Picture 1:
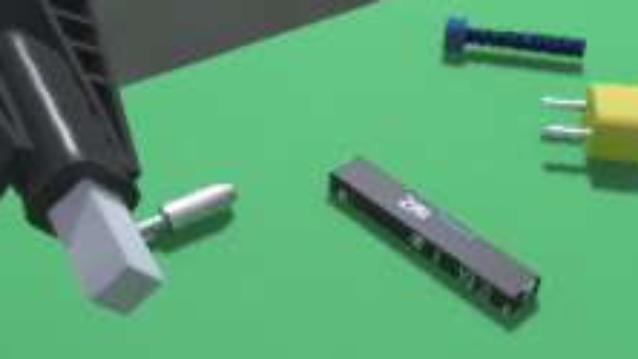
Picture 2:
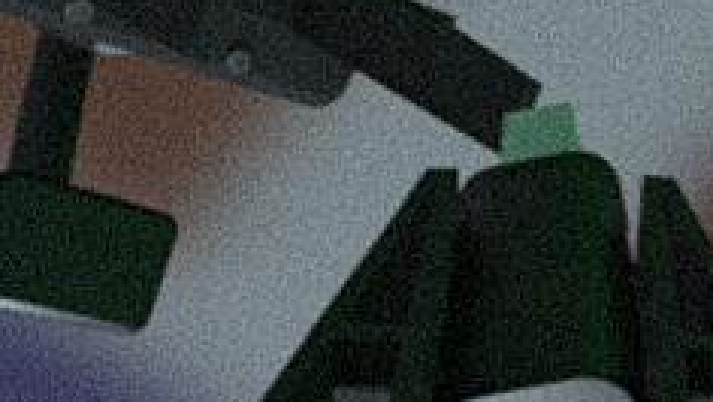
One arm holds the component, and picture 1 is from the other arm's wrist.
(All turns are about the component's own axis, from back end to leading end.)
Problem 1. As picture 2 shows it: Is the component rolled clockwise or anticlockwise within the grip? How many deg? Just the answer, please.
14° anticlockwise
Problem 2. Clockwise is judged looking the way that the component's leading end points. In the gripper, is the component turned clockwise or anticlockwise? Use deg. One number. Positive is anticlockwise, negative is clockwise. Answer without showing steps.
14
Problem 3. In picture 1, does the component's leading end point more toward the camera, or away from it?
toward
